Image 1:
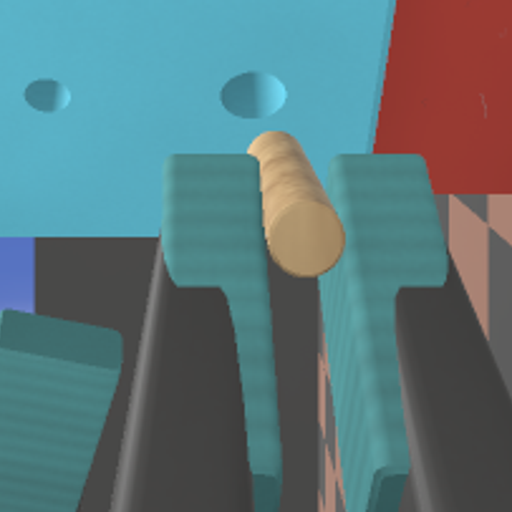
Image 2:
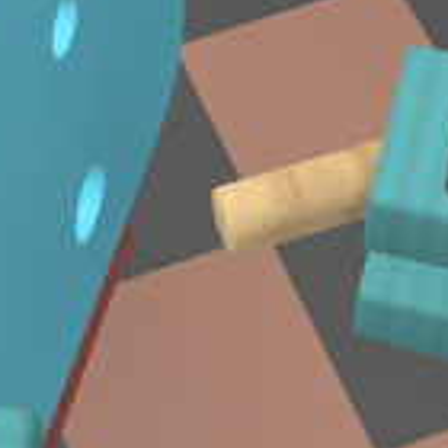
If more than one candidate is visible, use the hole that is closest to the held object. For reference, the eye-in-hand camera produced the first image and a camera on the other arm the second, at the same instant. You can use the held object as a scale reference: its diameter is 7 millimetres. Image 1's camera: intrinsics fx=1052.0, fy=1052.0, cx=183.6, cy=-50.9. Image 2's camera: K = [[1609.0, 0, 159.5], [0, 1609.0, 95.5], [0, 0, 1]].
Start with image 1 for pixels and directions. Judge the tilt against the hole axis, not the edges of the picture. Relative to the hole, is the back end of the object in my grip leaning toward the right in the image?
Yes
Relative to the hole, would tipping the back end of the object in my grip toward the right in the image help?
No
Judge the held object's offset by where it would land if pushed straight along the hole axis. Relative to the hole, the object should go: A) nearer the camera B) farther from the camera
B
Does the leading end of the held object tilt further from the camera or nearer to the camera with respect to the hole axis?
Further
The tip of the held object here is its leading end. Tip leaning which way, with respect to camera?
Away from the camera.
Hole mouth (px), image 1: [253, 95]
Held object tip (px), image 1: [275, 159]
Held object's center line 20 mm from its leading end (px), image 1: [292, 204]
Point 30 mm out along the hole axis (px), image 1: [267, 292]
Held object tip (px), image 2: [222, 222]
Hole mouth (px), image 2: [90, 201]
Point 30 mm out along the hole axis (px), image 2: [391, 270]
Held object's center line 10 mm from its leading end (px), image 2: [317, 194]
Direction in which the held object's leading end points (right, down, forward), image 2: [-0.95, 0.27, -0.16]
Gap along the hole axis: 13 mm
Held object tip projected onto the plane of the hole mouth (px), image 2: [98, 194]
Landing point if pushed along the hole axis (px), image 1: [268, 84]
